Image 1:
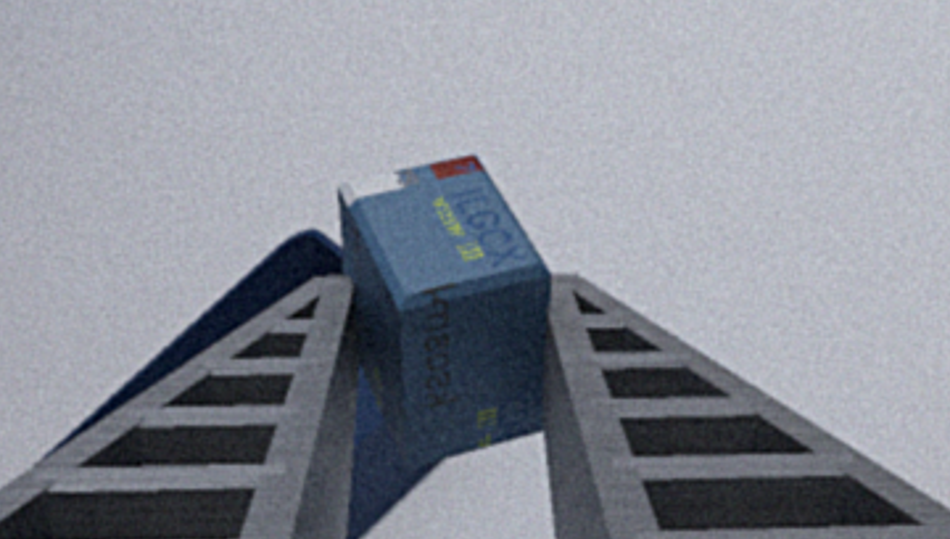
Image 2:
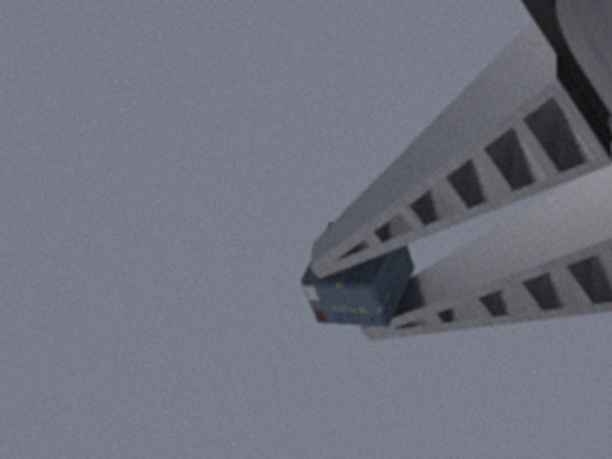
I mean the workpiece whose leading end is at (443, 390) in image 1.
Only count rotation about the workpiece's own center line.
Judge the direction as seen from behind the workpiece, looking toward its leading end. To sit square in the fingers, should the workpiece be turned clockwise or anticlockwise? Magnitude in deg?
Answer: 19° clockwise
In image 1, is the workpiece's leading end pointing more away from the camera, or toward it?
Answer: away
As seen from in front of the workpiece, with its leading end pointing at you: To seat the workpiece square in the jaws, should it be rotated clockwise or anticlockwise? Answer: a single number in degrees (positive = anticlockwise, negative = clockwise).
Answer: +19
